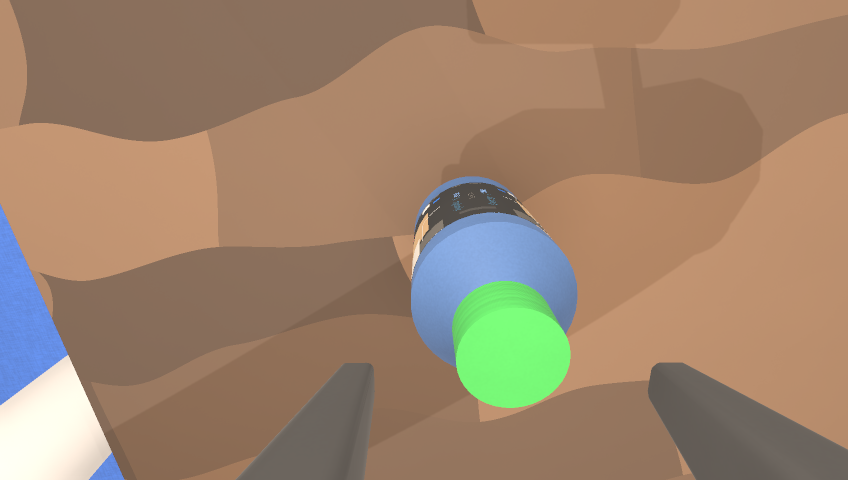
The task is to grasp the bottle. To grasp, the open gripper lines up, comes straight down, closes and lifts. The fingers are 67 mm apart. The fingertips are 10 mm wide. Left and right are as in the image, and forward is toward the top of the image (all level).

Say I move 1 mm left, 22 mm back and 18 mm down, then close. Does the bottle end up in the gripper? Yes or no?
No

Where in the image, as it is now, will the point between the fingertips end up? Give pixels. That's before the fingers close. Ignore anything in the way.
(494, 408)

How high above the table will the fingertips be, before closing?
93 mm

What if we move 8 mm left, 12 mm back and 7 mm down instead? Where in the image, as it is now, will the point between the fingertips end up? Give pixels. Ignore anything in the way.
(475, 403)

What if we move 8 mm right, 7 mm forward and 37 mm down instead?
(516, 290)

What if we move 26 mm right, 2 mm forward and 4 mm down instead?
(611, 365)

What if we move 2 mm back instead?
(511, 387)

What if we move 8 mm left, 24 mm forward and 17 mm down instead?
(476, 265)

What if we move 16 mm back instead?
(508, 433)

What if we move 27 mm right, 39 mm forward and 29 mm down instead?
(598, 199)

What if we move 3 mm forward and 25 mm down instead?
(497, 320)
